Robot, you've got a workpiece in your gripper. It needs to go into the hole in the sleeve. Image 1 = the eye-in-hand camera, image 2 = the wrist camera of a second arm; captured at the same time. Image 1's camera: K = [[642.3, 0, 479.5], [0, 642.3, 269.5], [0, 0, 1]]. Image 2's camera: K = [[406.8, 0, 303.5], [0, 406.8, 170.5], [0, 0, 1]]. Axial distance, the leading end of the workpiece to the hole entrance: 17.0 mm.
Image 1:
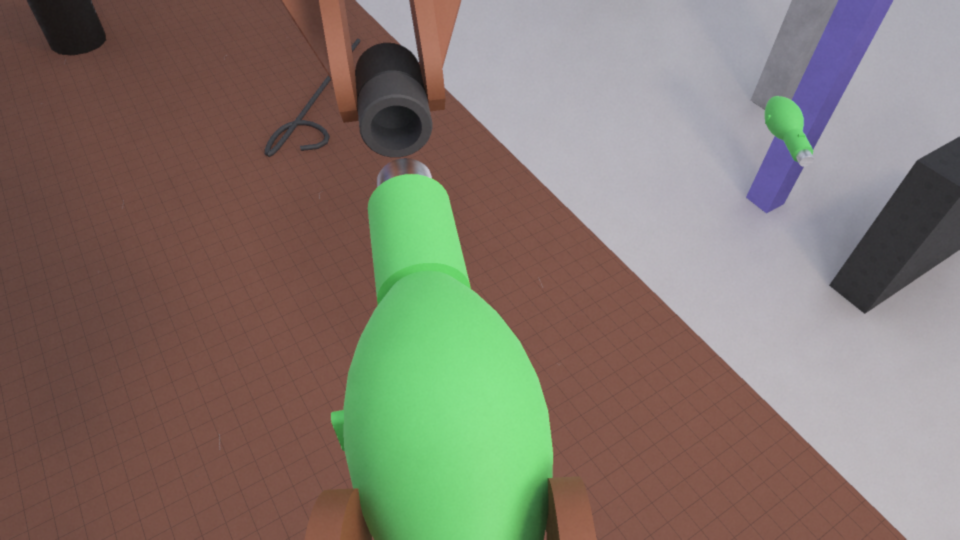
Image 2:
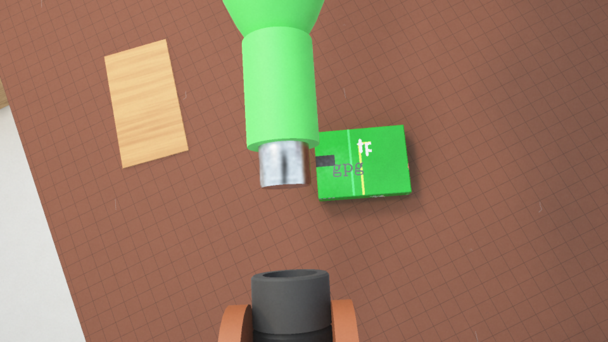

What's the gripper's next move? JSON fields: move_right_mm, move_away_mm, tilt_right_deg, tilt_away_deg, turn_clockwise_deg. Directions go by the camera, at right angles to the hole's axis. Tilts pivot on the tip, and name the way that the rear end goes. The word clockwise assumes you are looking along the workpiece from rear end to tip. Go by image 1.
{"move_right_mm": 0.0, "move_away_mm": -0.5, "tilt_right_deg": -1, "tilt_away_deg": 0, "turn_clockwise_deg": 0}
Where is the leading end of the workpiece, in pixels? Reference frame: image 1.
(404, 179)
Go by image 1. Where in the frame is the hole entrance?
(396, 128)
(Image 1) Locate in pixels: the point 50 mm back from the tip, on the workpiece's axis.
(442, 402)
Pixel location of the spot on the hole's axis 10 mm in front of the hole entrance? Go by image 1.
(400, 156)
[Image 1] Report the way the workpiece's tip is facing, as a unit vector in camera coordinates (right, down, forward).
[-0.19, -0.70, 0.69]
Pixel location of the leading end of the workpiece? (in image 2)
(285, 186)
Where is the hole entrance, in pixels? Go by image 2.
(290, 273)
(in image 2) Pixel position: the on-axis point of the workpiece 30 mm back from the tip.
(277, 45)
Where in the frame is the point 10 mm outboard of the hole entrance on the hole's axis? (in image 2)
(287, 221)
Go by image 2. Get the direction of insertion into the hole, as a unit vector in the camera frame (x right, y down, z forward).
[0.05, 0.99, -0.13]
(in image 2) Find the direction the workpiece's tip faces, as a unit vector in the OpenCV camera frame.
[0.07, 0.99, -0.13]
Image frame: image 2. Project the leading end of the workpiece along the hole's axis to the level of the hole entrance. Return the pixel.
(290, 273)
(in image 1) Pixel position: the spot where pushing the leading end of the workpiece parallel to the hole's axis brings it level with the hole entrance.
(396, 130)
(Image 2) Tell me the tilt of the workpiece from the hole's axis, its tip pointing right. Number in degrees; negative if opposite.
1
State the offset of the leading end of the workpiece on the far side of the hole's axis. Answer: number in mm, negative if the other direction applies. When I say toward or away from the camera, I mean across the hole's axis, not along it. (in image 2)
0.5
